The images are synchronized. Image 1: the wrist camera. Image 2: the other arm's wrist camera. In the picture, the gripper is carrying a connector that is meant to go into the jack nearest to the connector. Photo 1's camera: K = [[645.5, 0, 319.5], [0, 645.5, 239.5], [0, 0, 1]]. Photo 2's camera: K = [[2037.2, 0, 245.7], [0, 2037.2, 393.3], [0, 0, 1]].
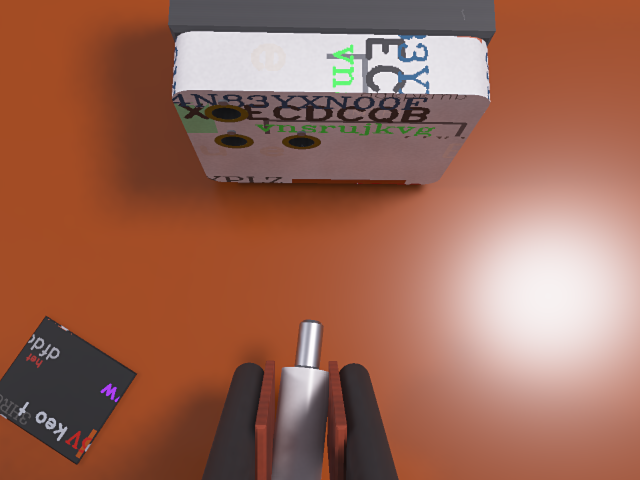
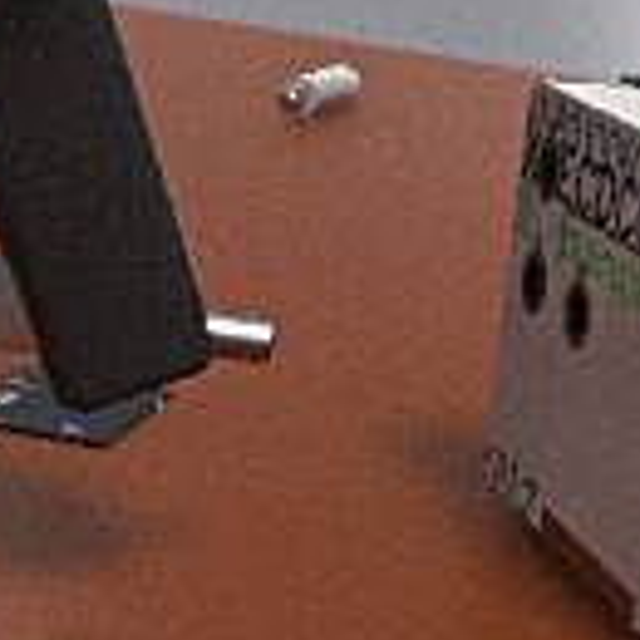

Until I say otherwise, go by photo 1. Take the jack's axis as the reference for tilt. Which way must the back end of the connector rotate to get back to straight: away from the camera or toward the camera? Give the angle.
Away from the camera, 6°

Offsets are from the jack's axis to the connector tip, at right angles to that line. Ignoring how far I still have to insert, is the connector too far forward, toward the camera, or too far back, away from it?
It's too far back.

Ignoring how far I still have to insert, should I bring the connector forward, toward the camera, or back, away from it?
I should bring it forward.

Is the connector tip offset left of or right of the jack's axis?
right

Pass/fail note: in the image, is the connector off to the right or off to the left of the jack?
Off to the right

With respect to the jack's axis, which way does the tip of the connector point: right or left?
right

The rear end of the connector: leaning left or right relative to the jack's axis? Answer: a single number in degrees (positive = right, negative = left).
-6
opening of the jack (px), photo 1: (301, 142)
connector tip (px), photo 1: (312, 321)
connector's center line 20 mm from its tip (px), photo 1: (301, 413)
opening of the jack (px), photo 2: (576, 314)
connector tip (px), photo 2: (271, 343)
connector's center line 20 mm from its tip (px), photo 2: (111, 320)
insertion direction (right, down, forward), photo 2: [0.97, 0.01, 0.24]
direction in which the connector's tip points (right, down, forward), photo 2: [0.98, 0.13, 0.18]
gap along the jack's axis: 41 mm
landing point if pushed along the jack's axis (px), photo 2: (581, 348)
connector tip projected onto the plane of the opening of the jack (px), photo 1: (313, 148)
